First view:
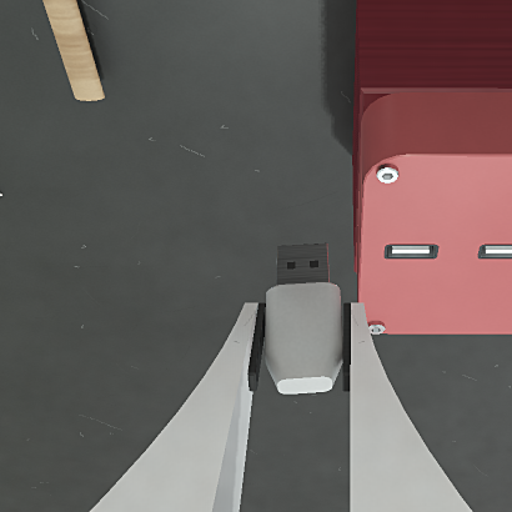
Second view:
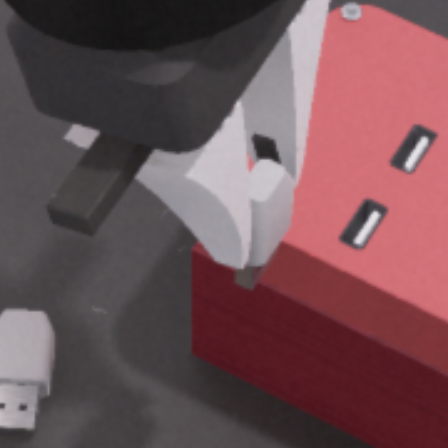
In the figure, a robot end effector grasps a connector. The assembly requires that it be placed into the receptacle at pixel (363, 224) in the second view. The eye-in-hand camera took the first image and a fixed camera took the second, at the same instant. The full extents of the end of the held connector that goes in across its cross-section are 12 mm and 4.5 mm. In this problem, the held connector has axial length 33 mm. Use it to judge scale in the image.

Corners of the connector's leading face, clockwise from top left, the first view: [276, 245], [327, 242], [328, 253], [278, 256]
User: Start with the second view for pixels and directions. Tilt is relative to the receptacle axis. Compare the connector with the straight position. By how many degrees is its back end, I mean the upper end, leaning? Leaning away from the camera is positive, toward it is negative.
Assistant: +2.9°
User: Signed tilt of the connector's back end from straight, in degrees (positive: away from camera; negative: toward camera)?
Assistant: +2.9°
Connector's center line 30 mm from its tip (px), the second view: [262, 187]
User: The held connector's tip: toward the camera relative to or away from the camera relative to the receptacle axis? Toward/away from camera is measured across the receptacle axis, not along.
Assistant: Toward
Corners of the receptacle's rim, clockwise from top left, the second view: [366, 200], [386, 209], [360, 248], [340, 239]
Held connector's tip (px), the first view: [302, 249]
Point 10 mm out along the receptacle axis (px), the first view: [414, 286]
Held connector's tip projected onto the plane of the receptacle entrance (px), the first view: [304, 221]
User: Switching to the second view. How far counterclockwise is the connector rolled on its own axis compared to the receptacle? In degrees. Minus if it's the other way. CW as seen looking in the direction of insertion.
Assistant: 1.0
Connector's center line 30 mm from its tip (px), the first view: [304, 373]
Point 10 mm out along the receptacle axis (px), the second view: [365, 199]
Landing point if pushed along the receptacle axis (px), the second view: [255, 287]
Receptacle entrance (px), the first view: [411, 251]
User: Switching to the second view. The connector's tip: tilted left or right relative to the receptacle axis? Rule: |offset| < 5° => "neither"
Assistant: neither
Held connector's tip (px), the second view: [255, 268]
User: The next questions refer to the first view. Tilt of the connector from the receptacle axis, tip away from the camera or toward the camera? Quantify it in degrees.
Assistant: Toward, 0.1°
